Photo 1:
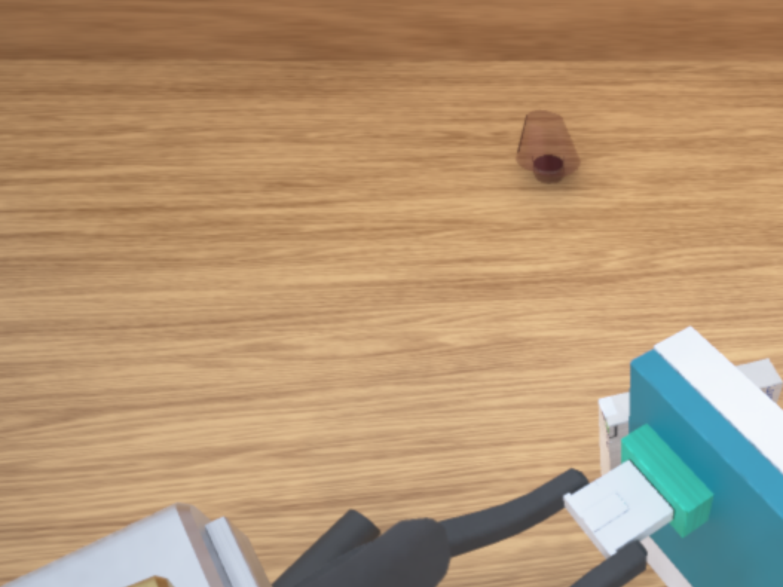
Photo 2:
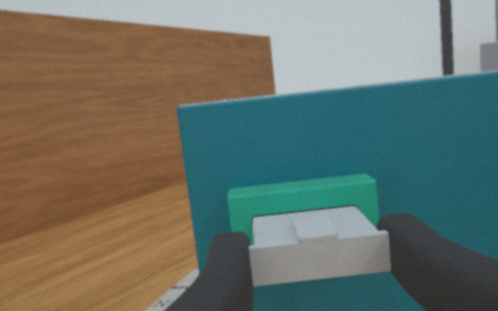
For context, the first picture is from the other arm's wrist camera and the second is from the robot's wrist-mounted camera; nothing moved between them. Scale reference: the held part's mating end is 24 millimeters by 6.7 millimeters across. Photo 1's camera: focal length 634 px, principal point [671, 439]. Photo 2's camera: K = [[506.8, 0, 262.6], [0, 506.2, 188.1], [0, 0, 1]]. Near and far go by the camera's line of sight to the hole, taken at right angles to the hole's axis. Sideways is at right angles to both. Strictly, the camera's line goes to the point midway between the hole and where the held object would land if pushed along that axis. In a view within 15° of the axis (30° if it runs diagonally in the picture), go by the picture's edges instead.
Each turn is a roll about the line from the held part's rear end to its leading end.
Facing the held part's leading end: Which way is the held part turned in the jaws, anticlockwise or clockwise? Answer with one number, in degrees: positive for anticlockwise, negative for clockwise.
0
